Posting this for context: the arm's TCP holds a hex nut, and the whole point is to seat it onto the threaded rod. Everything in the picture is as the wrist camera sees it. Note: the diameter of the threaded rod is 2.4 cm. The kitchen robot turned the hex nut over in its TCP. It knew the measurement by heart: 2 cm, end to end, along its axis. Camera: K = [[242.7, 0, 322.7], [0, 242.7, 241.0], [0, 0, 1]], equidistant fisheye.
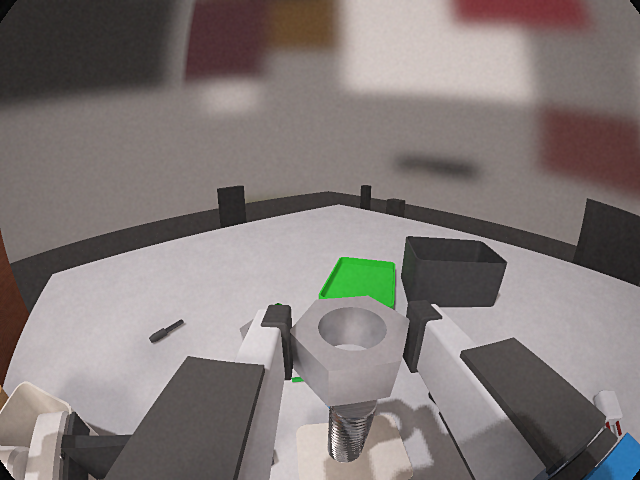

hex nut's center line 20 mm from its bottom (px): (352, 327)
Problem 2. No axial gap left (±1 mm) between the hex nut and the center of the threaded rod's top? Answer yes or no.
no
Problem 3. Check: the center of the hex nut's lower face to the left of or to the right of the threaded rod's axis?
left
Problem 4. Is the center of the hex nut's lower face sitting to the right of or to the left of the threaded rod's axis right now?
left
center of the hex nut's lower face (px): (348, 364)
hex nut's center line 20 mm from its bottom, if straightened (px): (352, 327)
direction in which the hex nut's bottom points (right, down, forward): [0.00, 0.94, 0.34]
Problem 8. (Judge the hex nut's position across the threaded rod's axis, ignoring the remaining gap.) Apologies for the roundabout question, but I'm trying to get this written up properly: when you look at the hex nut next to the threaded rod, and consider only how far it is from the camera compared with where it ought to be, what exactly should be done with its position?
Move it farther from the camera
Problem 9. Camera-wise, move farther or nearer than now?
Farther
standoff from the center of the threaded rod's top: 2.9 cm
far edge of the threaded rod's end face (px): (356, 382)
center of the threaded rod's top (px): (354, 399)
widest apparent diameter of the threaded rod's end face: 45 px
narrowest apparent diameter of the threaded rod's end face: 35 px
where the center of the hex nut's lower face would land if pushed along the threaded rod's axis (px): (344, 402)
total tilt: 0°
